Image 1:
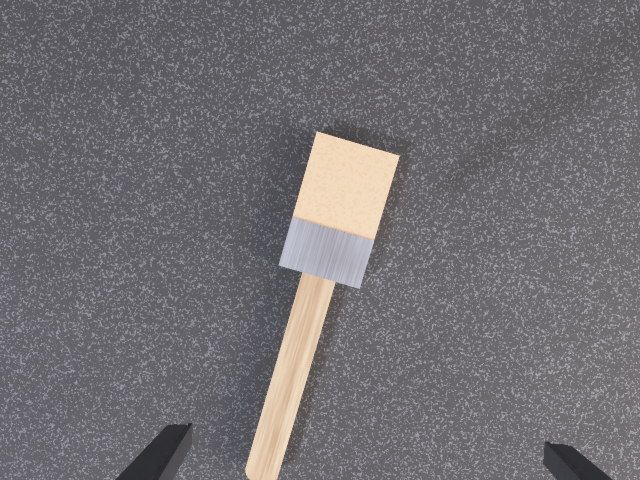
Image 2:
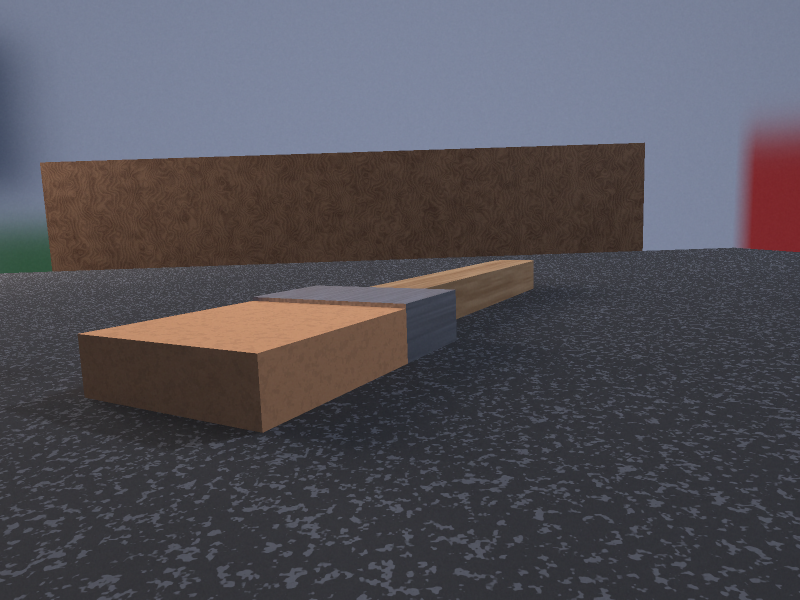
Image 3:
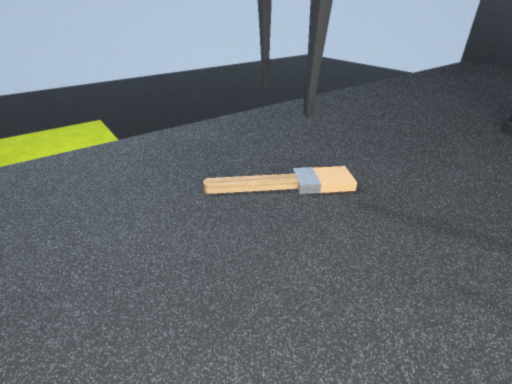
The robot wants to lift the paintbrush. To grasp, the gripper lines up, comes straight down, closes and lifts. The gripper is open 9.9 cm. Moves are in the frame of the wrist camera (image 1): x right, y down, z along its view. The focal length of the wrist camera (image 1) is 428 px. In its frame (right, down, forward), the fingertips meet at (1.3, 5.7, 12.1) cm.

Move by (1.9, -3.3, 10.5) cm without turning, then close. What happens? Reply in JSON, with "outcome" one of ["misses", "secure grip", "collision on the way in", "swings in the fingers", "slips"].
{"outcome": "secure grip"}
